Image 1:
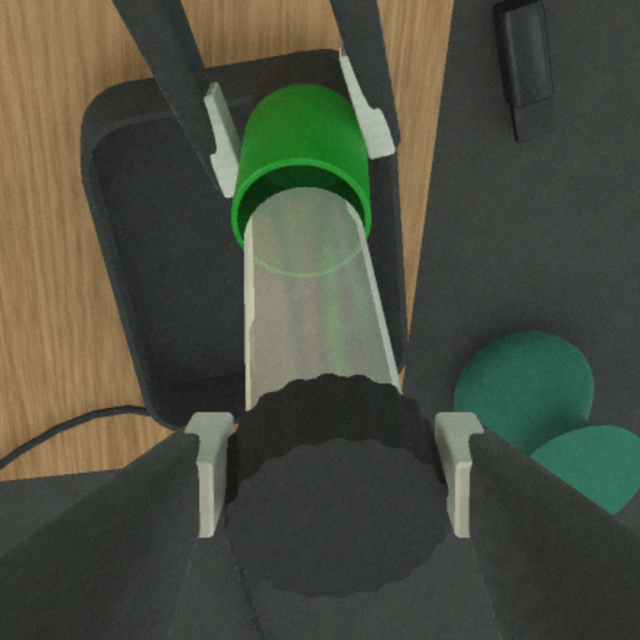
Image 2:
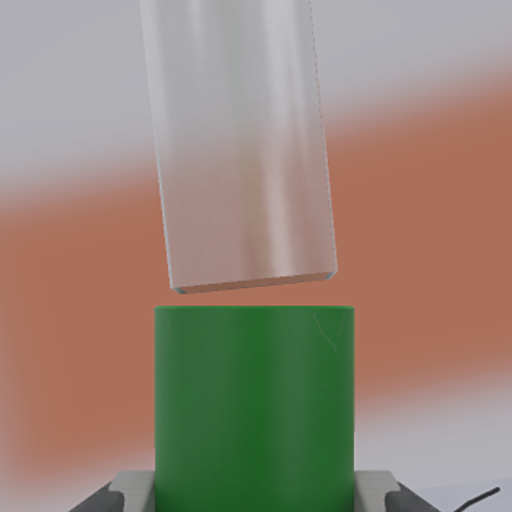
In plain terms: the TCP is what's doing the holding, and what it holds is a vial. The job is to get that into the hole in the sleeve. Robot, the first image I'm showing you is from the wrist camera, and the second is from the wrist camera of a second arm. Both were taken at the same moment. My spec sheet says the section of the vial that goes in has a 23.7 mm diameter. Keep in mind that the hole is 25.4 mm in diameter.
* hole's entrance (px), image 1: (301, 221)
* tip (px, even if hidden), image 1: (304, 238)
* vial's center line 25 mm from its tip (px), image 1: (312, 309)
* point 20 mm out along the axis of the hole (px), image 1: (297, 280)
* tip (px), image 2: (254, 286)
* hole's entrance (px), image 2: (254, 305)
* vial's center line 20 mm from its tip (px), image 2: (240, 143)
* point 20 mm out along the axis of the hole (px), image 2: (254, 160)
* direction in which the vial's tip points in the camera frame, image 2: [0.10, 0.99, 0.07]
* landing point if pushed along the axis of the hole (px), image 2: (254, 306)
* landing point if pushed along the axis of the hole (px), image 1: (304, 231)
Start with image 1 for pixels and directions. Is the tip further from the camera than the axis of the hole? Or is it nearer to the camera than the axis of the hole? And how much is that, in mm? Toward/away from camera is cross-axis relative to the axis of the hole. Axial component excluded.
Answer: 2.3 mm further
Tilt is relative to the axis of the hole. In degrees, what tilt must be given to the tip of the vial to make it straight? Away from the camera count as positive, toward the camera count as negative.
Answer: -4°
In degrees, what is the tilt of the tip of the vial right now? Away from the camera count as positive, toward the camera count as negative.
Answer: +4°
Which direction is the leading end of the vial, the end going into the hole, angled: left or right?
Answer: left
